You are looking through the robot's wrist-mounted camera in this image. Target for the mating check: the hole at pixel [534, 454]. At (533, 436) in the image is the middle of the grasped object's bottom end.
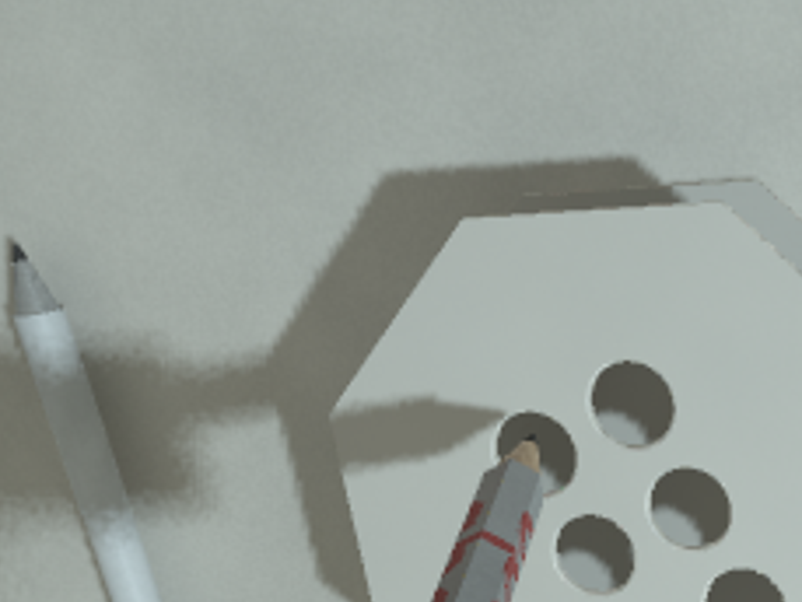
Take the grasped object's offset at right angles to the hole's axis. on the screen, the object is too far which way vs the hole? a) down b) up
b

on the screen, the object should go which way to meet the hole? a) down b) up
a

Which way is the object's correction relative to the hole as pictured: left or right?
Left

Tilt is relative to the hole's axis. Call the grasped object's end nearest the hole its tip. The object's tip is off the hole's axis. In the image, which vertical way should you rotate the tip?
Down

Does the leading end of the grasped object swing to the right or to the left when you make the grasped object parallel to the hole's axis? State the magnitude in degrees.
right, 7°

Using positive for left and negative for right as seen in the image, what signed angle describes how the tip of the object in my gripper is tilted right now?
7°

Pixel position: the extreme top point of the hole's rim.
(529, 412)

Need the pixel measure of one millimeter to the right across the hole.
7.4

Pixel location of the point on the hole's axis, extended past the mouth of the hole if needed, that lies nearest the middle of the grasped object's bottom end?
(512, 472)

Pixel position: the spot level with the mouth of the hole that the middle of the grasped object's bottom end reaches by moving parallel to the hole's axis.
(553, 420)

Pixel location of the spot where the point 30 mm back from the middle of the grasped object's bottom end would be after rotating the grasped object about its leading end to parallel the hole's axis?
(448, 505)
